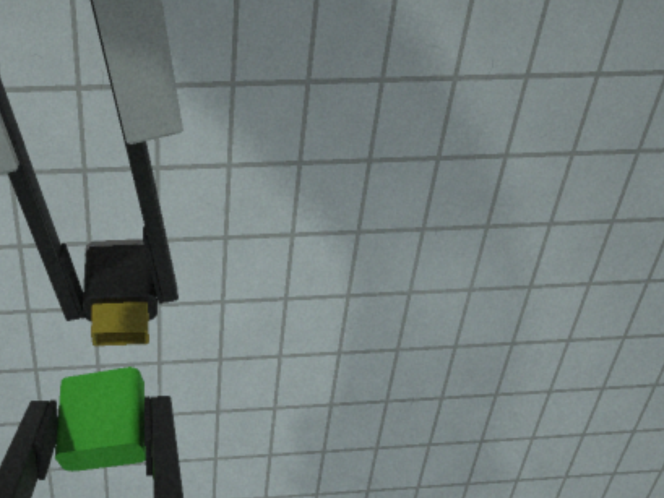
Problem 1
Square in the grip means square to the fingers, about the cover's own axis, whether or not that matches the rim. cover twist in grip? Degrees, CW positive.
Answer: -12°

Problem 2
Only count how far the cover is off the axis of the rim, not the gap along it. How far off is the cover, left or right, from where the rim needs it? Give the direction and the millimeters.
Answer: 5 mm left

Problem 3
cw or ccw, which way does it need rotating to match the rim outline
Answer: cw

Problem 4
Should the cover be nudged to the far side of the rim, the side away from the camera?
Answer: Yes

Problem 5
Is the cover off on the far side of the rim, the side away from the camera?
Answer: No

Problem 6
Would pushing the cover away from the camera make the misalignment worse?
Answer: No
